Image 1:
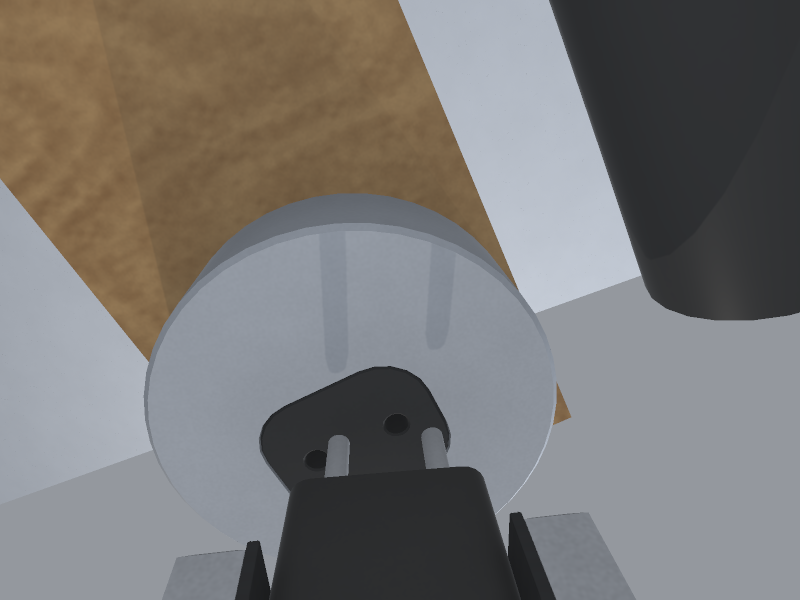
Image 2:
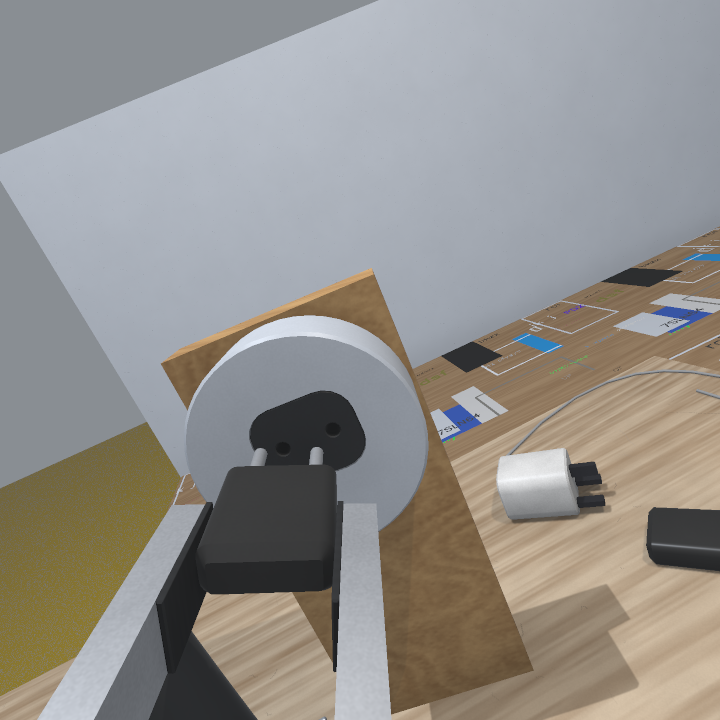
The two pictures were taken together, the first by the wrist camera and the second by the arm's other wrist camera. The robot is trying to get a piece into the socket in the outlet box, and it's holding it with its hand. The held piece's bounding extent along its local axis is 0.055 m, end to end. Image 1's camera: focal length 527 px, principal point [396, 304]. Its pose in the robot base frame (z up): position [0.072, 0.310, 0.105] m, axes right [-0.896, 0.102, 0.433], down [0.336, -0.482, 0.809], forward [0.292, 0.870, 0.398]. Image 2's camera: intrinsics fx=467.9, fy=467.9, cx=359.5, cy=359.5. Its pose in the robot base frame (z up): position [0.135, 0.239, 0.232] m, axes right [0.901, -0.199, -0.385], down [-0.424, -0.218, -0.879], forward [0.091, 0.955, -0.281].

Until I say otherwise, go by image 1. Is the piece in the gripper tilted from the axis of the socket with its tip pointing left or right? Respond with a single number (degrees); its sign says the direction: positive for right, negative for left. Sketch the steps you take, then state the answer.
Tip at [385, 438]
30 mm back along its center line: [391, 557]
If it were straight, that would be at [398, 562]
The difference has a component of 6.5 px left
At about 6.55 px/mm, that's 6.5 / 6.55 = 1.0 mm
Its tail end leans asin(1.0 / 30) = 2° that way, so its tip points right
Answer: 2
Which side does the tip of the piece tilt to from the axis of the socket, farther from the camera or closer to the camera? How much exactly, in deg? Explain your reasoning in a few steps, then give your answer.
If it were straight, the piece would be seen about 38° from end-on
It's seen about 36° from end-on
Its tail end leans 38 - 36 = 2° closer to the camera, so its tip points farther from the camera
Answer: 2° farther
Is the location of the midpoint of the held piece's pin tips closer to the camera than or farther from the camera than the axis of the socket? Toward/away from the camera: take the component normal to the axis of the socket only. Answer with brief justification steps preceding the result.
Image 1: tip at [385, 438], socket at [356, 442]
Image 2: tip at [289, 452], socket at [307, 439]
Let g be the gap along the axis, d the offset away from image 1's camera, and s the offset to the right in image 1
s ≈ 6.1 mm
In image 1 it looks -0.6 mm out along the axis: 0.62 g + 0.78 d - 0.03 s = -0.6
In image 2 it looks 5.4 mm out along the axis: 0.47 g - 0.87 d + 0.17 s = 5.4
Solving: g = 3.4 mm, d = -3.2 mm
Answer: closer
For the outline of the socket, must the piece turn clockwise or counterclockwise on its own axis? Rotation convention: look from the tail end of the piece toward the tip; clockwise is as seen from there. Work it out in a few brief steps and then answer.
Across its tip, its midline runs from [328, 443] to [441, 434]
Matched to the socket, that would run from [335, 460] to [436, 416]
So it's rolled about 23° clockwise
Answer: counterclockwise
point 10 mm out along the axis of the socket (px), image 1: [357, 475]
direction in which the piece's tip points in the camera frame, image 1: [-0.05, -0.36, 0.93]
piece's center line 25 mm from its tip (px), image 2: [280, 497]
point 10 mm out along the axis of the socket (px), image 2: [304, 453]
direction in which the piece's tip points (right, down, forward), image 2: [-0.04, -0.34, 0.94]
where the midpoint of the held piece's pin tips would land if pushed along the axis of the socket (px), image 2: [290, 447]
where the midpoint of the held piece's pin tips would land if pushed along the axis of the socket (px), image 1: [384, 428]
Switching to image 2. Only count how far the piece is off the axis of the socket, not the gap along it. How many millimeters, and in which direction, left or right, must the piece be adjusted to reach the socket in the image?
5.2 mm, right
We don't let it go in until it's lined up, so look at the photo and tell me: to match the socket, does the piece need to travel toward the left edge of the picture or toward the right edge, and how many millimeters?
Toward the right edge, 5.2 mm
